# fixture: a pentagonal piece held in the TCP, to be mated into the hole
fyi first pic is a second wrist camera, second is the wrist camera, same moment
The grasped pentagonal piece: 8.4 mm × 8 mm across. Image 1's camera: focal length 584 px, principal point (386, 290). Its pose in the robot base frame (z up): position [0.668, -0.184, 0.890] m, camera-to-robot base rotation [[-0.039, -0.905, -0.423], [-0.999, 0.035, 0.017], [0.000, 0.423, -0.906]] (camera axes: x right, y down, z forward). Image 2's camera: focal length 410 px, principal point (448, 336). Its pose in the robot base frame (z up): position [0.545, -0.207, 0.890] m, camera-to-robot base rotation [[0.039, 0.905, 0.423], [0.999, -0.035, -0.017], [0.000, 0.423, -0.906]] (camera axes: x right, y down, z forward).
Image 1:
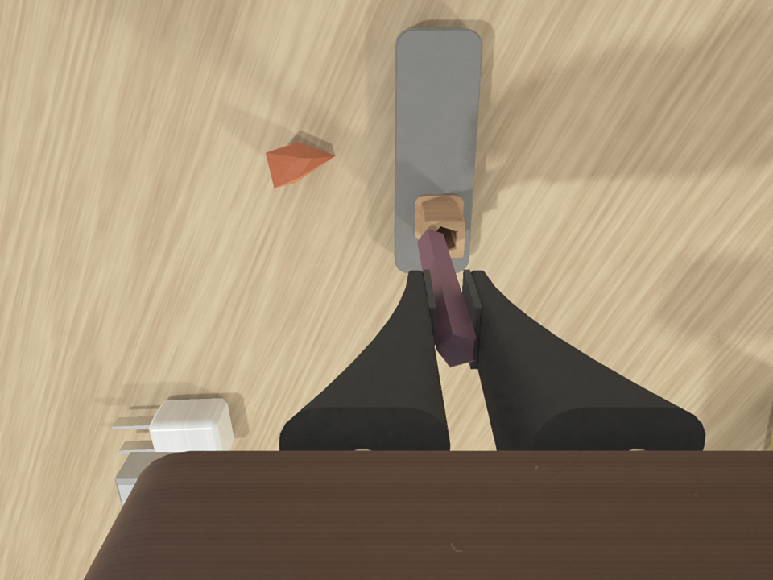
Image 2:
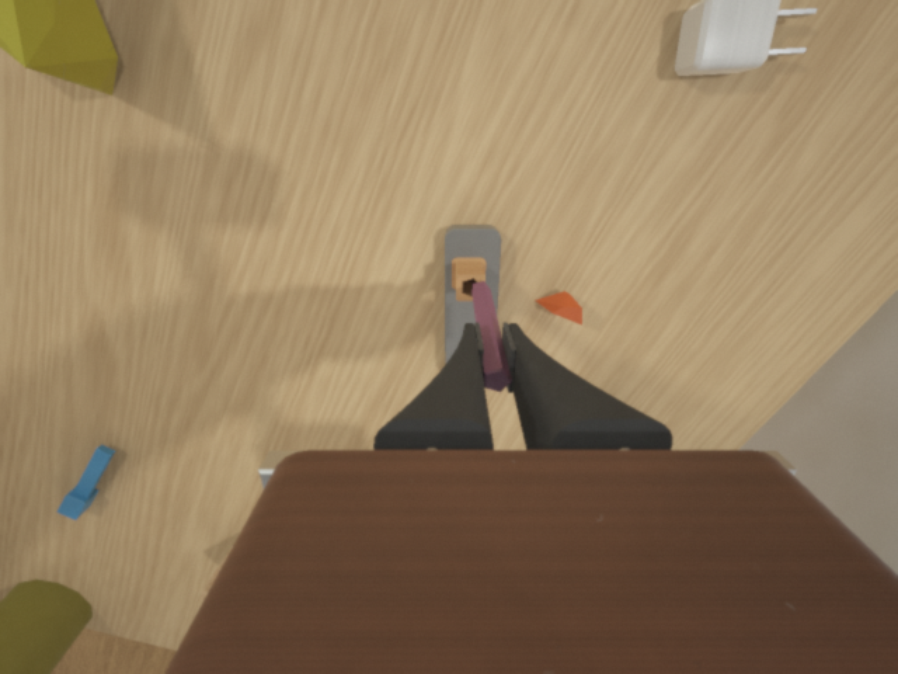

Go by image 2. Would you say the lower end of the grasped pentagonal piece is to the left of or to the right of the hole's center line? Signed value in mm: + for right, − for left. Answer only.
4
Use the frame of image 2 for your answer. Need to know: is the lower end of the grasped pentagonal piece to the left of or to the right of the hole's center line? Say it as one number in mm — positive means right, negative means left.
4
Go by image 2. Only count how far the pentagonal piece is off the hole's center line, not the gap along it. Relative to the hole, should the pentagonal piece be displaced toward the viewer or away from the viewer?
Toward the viewer
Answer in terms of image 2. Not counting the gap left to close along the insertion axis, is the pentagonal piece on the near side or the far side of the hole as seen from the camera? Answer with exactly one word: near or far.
far
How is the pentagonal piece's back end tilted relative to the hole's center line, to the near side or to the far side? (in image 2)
Far side
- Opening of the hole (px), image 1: (444, 239)
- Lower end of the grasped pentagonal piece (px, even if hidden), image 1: (431, 241)
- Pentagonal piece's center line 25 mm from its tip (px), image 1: (438, 268)
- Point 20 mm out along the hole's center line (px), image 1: (450, 263)
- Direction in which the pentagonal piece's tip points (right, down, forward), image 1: [0.00, -0.38, 0.93]
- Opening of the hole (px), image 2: (470, 288)
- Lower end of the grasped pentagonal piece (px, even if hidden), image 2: (480, 289)
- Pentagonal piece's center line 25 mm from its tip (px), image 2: (484, 312)
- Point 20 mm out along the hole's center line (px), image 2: (473, 303)
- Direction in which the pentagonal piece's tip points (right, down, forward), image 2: [0.00, -0.47, 0.88]
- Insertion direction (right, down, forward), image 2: [0.00, -0.42, 0.91]
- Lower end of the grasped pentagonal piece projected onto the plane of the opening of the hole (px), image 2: (480, 288)
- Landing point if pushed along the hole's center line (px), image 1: (430, 239)
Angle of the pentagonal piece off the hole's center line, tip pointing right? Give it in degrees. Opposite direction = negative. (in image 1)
-1
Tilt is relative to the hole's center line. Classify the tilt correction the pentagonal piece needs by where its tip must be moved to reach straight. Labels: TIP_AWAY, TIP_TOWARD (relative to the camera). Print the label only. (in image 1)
TIP_TOWARD
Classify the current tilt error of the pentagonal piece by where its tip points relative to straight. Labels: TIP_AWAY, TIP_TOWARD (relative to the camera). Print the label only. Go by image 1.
TIP_AWAY
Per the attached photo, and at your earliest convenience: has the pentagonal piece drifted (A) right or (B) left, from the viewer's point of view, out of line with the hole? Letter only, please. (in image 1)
B
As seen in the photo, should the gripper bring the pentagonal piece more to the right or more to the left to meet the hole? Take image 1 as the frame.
It should bring it more to the right.
